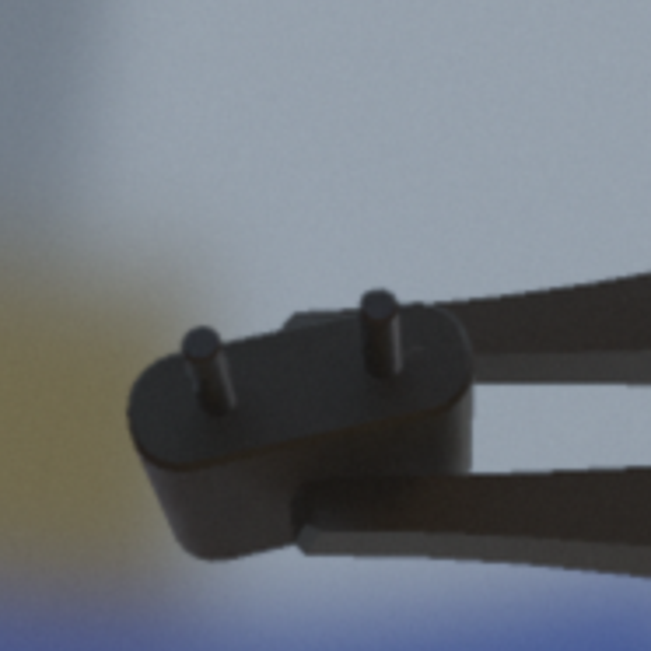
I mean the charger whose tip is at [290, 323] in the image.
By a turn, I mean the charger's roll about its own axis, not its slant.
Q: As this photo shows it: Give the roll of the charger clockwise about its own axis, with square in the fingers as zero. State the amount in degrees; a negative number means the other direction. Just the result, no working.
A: -4
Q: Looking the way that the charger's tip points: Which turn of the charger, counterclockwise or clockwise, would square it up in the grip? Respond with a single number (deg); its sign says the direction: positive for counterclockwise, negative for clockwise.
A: 4
